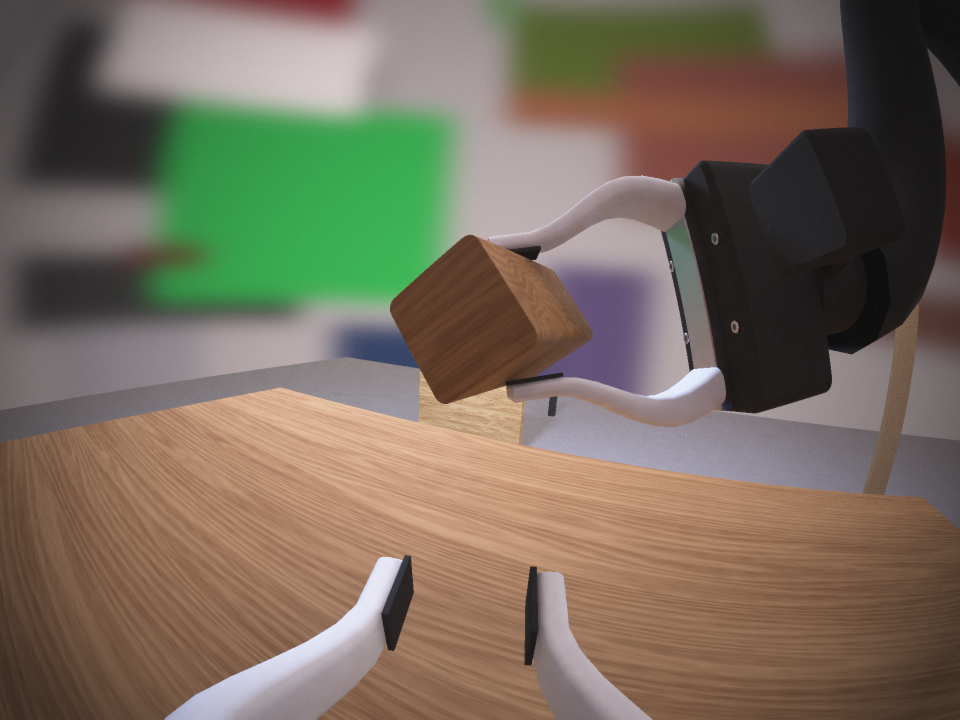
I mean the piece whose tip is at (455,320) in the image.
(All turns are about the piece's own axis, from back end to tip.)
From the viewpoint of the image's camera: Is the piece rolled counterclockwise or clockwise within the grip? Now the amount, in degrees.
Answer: Counterclockwise, 22°
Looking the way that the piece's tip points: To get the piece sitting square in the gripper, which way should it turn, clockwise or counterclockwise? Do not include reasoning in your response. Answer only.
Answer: Counterclockwise
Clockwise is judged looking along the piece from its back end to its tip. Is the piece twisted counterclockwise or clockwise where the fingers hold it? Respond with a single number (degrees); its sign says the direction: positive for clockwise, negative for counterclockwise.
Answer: 22
